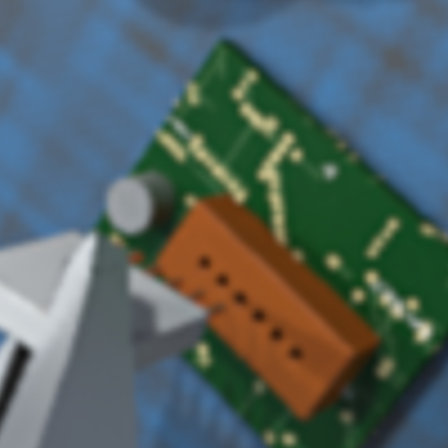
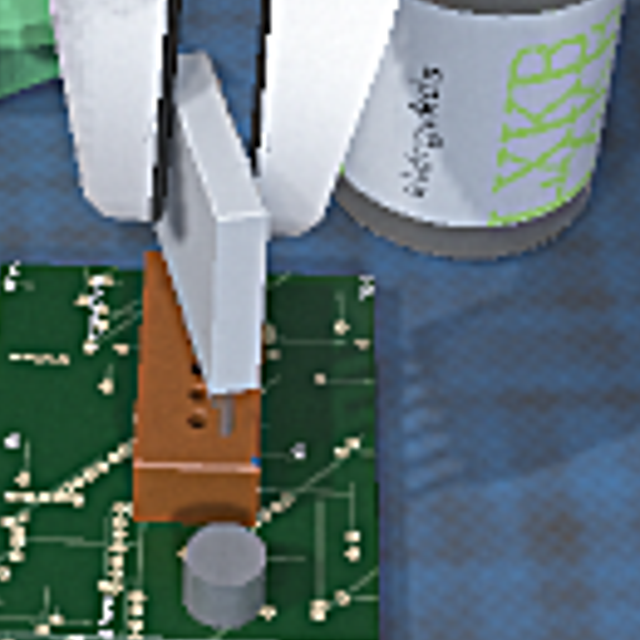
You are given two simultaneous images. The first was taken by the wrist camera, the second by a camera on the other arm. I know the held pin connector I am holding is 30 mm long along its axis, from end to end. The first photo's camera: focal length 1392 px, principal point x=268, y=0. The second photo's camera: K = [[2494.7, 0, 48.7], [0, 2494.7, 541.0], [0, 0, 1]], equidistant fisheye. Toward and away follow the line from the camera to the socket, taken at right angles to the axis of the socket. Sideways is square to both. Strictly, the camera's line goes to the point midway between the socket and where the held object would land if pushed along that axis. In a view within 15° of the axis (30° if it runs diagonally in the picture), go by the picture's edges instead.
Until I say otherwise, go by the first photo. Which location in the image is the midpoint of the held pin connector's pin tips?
x=169, y=275

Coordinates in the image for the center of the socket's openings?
x=249, y=309

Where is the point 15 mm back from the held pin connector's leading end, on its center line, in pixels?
x=101, y=298

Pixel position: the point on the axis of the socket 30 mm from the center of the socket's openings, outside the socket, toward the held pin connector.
x=120, y=362

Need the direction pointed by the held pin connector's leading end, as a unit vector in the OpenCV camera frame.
[0.48, -0.01, 0.88]

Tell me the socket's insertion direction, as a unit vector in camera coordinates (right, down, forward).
[0.48, -0.01, 0.88]

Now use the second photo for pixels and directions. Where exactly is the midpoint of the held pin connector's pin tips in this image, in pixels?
x=203, y=364

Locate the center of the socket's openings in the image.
x=201, y=354

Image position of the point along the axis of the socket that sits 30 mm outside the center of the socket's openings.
x=208, y=130

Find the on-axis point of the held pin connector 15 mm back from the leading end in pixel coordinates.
x=207, y=252

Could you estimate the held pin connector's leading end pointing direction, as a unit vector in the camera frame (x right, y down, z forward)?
[0.02, 0.63, 0.78]

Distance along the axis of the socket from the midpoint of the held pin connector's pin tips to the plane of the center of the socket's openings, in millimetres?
8.2 mm

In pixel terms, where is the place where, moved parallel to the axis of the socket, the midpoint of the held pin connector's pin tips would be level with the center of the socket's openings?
x=201, y=422

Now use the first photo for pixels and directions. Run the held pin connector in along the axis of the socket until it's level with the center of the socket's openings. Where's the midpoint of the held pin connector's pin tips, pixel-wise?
x=202, y=264

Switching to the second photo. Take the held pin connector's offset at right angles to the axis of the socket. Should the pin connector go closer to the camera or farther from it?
Farther

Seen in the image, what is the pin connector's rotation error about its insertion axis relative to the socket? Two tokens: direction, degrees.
anticlockwise 15

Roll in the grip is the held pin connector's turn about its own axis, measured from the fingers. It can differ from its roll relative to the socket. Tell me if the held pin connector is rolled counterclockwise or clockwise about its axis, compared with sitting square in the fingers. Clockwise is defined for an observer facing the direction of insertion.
Counterclockwise
